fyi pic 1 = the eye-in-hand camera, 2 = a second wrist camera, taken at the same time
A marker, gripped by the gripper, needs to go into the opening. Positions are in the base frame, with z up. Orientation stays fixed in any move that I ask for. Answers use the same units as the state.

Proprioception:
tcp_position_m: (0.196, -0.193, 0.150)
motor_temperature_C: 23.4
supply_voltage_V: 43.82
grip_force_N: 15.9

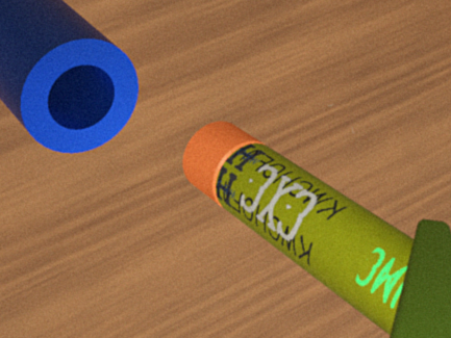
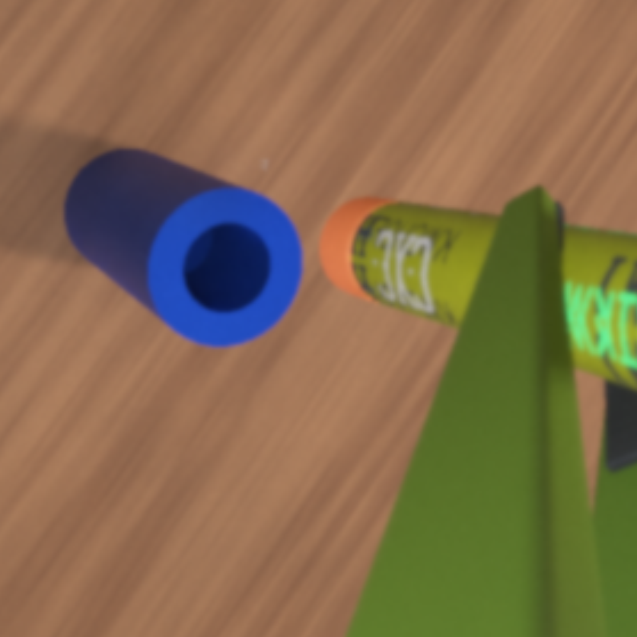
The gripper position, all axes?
(0.196, -0.193, 0.150)
